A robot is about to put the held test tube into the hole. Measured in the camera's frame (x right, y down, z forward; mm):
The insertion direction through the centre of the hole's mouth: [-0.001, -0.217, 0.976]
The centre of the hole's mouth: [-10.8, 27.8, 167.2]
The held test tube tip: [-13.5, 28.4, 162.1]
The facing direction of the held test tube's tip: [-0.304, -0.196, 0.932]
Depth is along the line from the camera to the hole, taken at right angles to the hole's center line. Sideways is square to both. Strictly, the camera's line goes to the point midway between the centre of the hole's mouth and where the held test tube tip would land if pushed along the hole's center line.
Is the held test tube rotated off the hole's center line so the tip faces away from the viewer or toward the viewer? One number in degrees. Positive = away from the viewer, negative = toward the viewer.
4
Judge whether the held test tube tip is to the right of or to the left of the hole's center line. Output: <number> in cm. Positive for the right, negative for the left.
-0.27
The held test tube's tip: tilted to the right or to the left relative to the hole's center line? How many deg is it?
left, 17 deg
